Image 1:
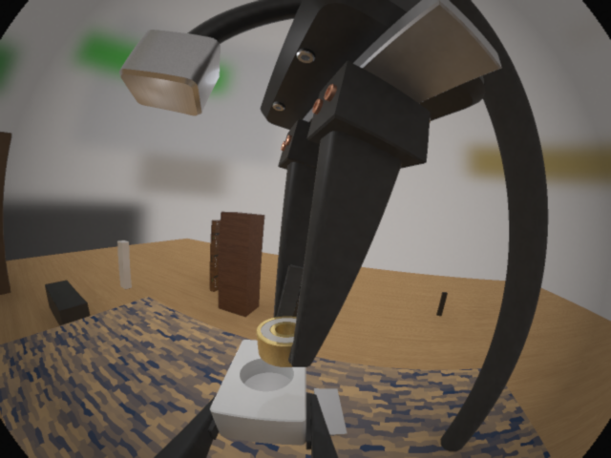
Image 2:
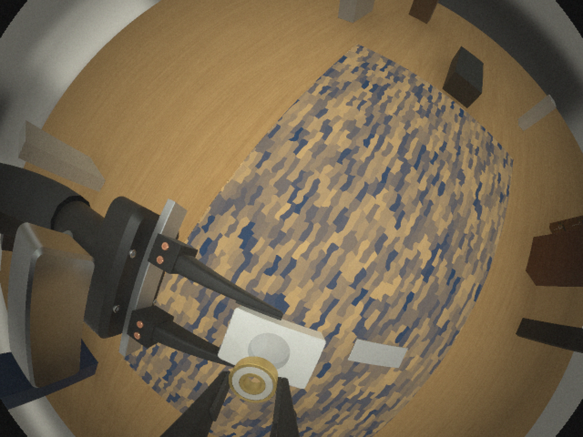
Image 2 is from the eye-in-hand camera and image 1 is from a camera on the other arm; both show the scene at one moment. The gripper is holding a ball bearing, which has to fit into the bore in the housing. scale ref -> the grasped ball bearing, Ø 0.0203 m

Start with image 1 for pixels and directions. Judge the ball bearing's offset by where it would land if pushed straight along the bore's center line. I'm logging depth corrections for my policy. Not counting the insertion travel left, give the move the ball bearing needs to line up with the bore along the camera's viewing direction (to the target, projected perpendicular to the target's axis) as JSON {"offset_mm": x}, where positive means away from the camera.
{"offset_mm": 2.9}

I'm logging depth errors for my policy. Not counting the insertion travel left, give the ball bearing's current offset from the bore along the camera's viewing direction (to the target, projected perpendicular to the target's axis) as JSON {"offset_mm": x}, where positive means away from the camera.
{"offset_mm": -2.9}

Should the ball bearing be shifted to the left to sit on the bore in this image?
Yes

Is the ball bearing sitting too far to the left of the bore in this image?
No
